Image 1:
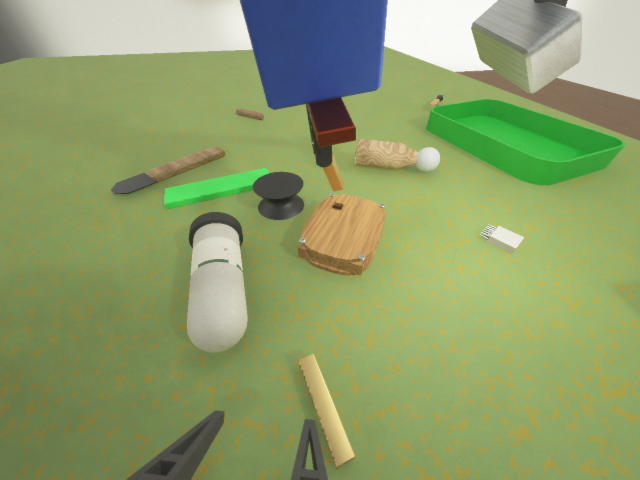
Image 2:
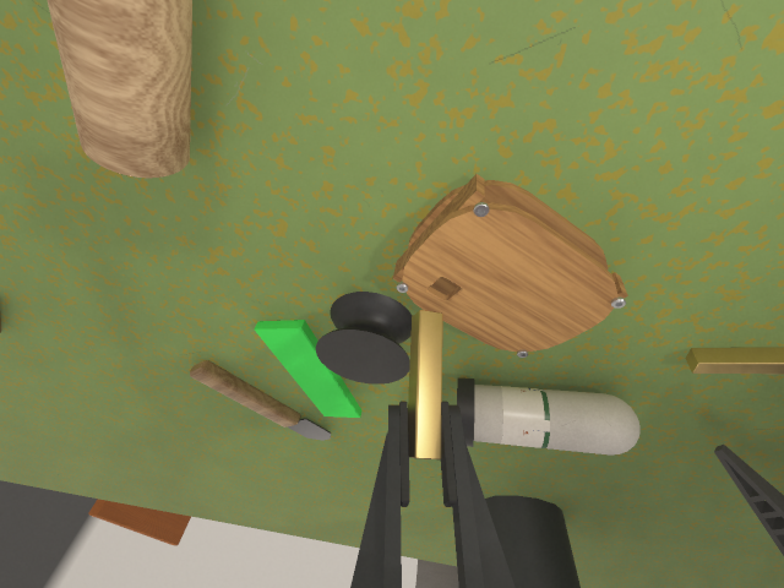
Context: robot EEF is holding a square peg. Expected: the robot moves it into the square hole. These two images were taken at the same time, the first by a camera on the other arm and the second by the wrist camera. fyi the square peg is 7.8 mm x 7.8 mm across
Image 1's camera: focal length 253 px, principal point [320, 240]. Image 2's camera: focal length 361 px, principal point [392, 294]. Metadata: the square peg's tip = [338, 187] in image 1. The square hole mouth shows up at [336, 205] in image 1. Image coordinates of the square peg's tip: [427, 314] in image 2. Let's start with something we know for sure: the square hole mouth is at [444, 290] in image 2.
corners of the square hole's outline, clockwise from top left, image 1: [333, 201], [344, 203], [340, 210], [329, 207]
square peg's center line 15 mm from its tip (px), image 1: [332, 171]
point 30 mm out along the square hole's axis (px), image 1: [338, 170]
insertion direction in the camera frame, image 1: [0.01, 0.72, 0.69]
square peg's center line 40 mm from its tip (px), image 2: [423, 451]
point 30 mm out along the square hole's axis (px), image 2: [438, 364]
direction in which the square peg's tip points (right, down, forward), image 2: [0.06, -0.93, 0.36]
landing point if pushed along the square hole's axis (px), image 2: [430, 284]
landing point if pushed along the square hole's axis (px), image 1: [337, 202]
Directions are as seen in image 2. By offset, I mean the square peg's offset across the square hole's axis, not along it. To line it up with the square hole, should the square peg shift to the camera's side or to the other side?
the other side
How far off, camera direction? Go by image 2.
2.0 mm too close to the camera.
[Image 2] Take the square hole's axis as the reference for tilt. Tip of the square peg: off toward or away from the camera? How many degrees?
Toward, 22°
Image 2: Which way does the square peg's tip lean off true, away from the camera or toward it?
Toward
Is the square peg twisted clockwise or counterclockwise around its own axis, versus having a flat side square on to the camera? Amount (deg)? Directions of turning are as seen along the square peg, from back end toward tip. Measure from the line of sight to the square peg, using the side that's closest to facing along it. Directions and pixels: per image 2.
clockwise, 22°
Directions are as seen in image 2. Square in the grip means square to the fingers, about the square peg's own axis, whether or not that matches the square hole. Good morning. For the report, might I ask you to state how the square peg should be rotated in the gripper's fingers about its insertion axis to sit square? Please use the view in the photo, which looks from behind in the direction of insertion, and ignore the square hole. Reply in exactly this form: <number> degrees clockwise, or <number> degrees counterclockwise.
17 degrees counterclockwise
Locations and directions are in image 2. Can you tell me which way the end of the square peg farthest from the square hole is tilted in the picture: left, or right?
Right
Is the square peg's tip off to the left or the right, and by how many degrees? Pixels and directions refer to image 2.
The left, 4°
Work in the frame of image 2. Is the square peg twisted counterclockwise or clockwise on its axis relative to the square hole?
counterclockwise
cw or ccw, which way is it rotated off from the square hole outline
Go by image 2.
ccw
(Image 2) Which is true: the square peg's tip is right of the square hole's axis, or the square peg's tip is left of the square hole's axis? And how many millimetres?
left, 4.8 mm
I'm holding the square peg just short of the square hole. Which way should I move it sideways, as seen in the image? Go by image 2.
Right.
